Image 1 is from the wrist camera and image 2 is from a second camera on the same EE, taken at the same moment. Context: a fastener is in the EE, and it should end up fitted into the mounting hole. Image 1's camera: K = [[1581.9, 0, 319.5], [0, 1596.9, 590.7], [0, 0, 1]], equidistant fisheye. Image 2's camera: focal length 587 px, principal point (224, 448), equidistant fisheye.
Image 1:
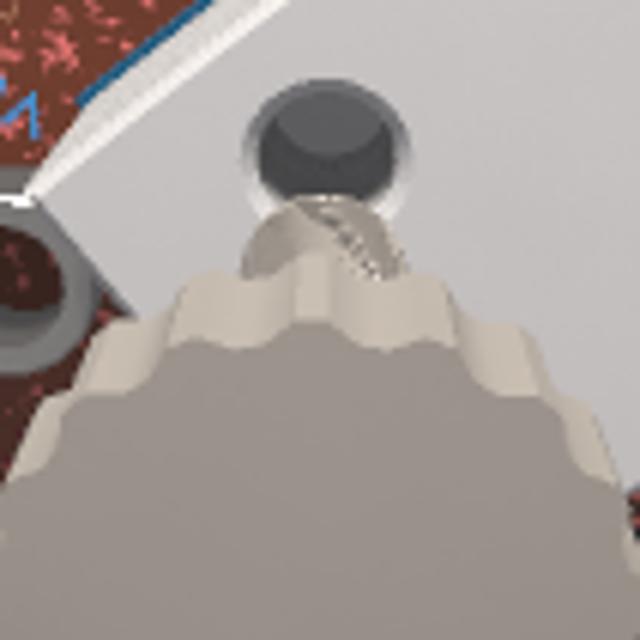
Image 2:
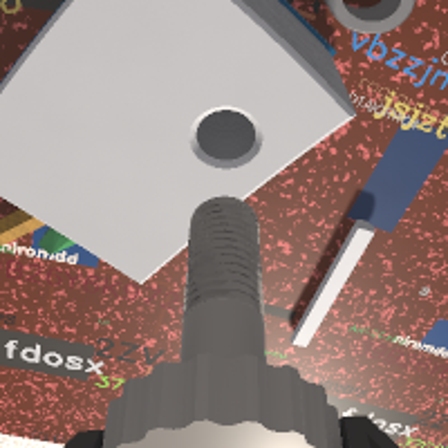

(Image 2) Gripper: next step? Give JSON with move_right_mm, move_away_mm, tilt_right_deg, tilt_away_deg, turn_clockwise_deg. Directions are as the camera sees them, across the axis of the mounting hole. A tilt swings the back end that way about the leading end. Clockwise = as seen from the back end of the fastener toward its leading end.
{"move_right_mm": 0.3, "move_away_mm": 0.0, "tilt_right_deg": 0, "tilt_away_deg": 0, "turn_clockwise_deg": 0}
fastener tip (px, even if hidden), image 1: (324, 271)
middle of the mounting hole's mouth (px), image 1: (326, 163)
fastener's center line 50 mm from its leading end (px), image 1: (316, 502)
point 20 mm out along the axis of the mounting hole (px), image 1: (324, 207)
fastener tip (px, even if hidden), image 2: (224, 222)
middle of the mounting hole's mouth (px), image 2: (226, 138)
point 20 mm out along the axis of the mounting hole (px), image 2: (225, 173)
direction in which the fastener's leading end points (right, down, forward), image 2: [0.01, -0.85, 0.53]
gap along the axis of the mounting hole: 42.7 mm
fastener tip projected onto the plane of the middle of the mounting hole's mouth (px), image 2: (225, 138)
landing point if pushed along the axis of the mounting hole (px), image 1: (328, 164)
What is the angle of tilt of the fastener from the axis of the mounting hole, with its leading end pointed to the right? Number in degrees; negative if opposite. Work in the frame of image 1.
0
